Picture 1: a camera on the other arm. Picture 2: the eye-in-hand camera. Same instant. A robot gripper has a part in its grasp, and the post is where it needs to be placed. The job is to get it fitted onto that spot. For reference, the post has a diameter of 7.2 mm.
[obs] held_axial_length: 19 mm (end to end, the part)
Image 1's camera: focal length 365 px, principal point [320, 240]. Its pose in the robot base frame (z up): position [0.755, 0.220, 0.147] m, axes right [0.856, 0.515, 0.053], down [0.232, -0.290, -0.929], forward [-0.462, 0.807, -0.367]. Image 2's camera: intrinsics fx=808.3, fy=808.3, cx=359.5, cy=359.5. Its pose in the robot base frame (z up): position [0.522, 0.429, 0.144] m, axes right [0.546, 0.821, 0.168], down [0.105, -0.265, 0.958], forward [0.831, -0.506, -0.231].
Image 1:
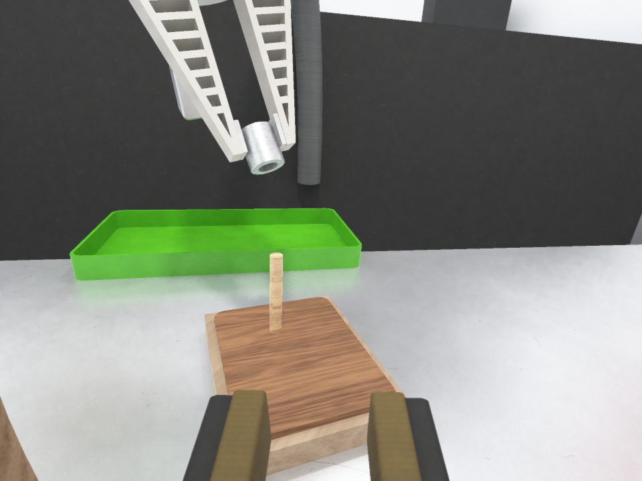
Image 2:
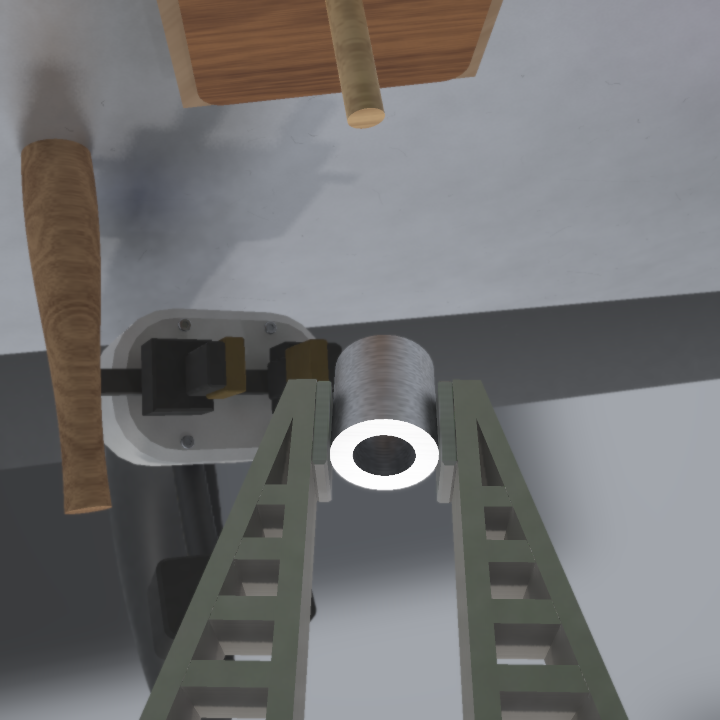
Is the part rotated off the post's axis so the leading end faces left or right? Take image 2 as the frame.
right

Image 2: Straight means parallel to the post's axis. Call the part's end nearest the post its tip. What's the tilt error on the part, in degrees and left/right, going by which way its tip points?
7° right

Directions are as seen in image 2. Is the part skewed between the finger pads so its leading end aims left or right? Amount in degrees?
0 deg

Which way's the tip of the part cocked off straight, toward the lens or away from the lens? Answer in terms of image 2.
Away

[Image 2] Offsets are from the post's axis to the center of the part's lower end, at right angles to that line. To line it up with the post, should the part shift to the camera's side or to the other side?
the camera's side

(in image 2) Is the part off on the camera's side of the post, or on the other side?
the other side
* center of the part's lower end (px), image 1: [268, 167]
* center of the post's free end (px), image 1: [276, 255]
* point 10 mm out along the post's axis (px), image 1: [276, 238]
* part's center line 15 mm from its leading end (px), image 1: [258, 139]
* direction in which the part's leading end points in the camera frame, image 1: [0.34, 0.94, -0.08]
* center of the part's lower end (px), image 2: [384, 370]
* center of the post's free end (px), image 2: [366, 118]
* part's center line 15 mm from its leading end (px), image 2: [384, 434]
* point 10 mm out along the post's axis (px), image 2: [375, 166]
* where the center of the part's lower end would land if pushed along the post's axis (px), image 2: [340, 126]
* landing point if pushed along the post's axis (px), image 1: [268, 257]

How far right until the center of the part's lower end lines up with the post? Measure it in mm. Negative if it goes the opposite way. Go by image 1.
4.4
